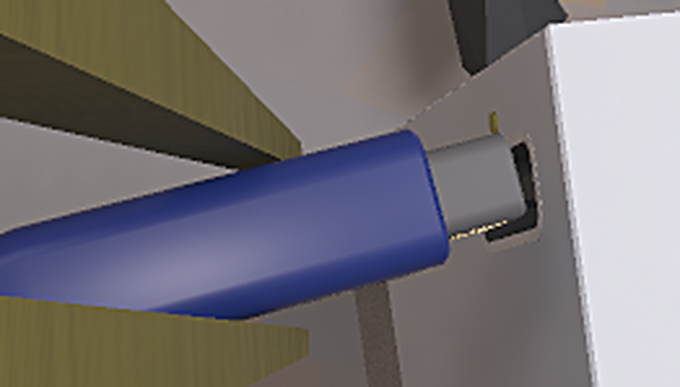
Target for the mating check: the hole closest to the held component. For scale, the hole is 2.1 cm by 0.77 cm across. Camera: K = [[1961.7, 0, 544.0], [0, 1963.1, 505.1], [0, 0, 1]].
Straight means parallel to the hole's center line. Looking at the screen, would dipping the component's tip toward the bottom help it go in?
Yes

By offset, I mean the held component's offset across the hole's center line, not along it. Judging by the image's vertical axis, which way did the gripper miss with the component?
Up

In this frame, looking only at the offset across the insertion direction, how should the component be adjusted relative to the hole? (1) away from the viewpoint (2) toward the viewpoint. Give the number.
1

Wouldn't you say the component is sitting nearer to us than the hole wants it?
Yes

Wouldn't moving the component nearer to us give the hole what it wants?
No
